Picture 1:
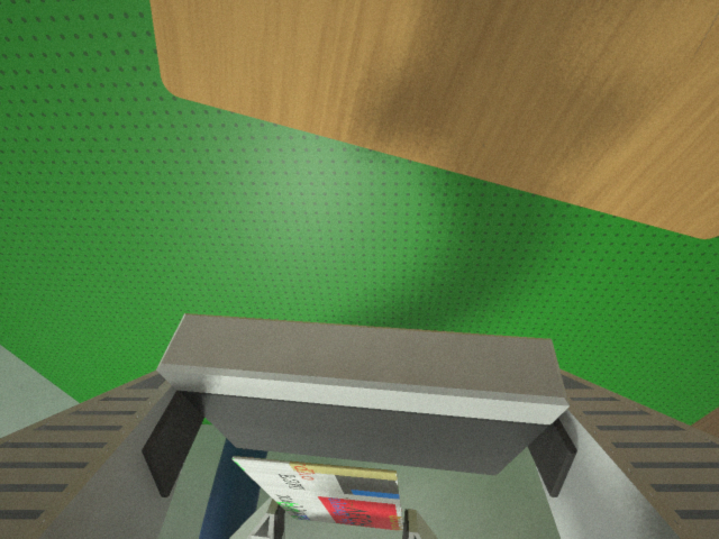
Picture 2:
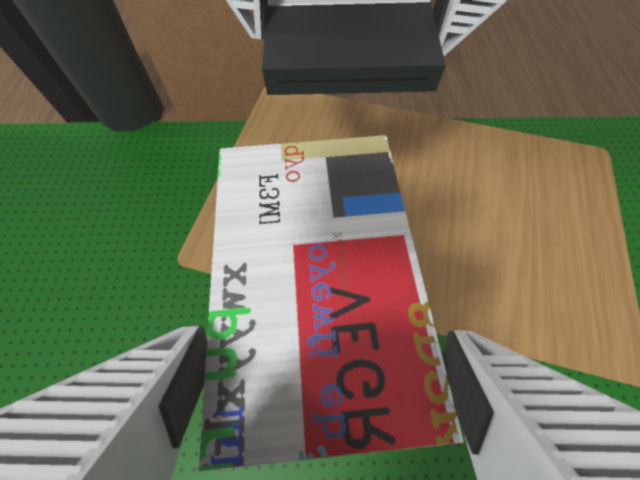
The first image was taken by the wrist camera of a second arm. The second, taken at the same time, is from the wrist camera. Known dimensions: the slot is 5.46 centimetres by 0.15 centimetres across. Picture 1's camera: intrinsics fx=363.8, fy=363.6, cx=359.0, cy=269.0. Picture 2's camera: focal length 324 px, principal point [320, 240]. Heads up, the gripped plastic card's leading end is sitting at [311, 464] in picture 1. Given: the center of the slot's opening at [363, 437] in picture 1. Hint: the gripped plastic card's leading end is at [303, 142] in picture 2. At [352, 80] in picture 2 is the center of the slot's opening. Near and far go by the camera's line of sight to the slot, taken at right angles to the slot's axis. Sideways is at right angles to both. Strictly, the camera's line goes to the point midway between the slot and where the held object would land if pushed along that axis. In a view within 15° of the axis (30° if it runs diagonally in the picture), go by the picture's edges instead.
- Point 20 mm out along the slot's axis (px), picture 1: [366, 458]
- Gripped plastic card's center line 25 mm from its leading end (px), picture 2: [309, 206]

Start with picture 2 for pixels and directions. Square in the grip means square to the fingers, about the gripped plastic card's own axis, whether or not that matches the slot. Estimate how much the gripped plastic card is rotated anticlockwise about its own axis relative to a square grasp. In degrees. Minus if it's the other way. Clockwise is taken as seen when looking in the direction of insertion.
0
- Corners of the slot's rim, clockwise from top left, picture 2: [280, 80], [425, 77], [424, 81], [280, 84]

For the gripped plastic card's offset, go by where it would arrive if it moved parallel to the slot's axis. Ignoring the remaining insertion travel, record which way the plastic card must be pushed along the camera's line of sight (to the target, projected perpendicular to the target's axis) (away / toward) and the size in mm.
Away, 2 mm

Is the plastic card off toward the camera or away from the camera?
toward the camera
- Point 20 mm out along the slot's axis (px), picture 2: [355, 123]
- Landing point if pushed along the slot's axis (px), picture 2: [304, 78]
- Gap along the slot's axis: 29 mm
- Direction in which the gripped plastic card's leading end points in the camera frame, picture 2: [-0.09, -0.88, 0.46]
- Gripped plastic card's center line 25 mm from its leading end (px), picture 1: [325, 487]

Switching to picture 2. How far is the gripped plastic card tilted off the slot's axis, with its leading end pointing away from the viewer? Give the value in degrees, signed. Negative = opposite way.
+4

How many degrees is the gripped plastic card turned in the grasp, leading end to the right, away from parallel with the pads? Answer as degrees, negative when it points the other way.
-6
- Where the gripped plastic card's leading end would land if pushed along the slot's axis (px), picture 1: [295, 436]

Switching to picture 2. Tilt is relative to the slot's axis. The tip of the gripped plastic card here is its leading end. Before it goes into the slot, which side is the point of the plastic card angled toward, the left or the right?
It's angled toward the left.

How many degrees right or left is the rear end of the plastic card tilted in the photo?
5° right.
